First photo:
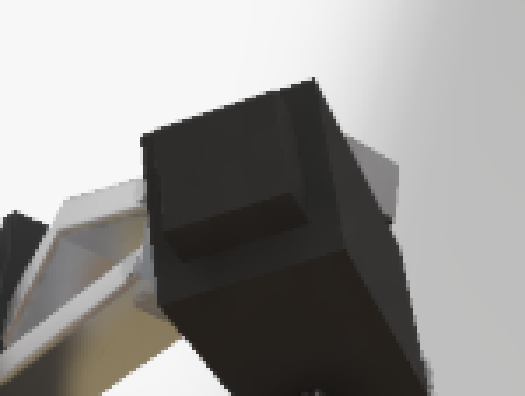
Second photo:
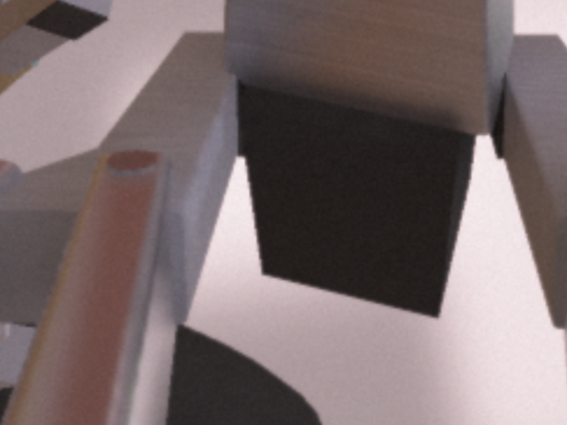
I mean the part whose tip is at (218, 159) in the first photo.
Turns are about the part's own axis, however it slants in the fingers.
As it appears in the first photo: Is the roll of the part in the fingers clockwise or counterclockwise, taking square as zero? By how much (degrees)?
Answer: Counterclockwise, 14°
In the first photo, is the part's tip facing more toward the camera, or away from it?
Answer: Toward
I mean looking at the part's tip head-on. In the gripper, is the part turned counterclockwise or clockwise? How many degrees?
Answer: Counterclockwise, 14°
